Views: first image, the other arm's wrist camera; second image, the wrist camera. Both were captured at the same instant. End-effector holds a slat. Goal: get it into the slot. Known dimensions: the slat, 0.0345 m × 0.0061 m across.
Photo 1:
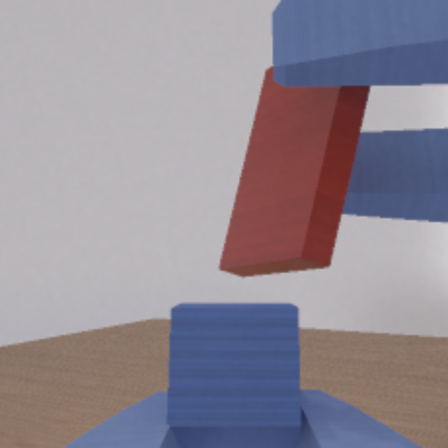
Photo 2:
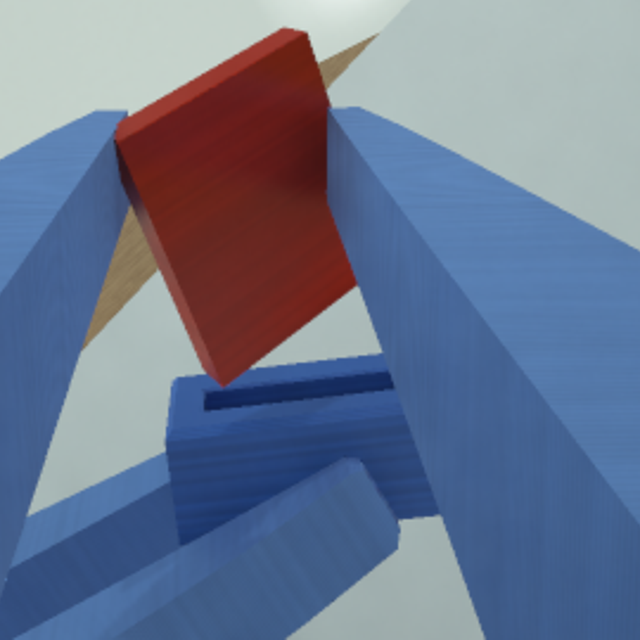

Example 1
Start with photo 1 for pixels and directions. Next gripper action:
Tilt the slat's rear end 13 deg to the left and 12 deg away from the viewer, pivoting on its leading end. Roll it 30 deg clockwise, as seen from its rear end. Move the slat 4.9 mm to the left. Then slide it straight in.
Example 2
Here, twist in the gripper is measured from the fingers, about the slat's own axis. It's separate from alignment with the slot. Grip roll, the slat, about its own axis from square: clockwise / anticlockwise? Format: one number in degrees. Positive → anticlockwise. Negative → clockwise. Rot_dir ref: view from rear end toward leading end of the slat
+33
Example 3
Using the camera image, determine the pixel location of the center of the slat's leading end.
(268, 269)
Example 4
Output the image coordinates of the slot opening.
(242, 344)
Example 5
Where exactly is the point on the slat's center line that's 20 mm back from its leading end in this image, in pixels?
(291, 170)
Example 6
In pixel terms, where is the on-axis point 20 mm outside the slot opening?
(243, 247)
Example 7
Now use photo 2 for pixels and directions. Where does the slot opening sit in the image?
(303, 388)
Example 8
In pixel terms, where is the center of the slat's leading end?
(296, 317)
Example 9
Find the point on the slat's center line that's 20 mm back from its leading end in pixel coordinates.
(259, 219)
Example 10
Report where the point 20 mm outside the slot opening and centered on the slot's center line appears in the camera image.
(290, 279)
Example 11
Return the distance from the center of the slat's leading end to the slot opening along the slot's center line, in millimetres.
15.3
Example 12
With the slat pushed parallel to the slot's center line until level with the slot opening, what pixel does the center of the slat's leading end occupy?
(306, 403)
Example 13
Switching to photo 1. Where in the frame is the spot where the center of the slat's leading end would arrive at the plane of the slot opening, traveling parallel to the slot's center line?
(268, 344)
